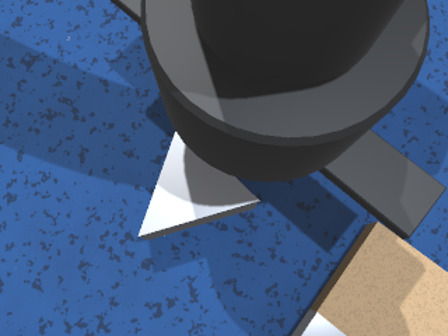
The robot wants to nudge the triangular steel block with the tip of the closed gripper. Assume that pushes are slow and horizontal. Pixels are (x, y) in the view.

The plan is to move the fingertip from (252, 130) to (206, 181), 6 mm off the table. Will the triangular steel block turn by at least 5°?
No.
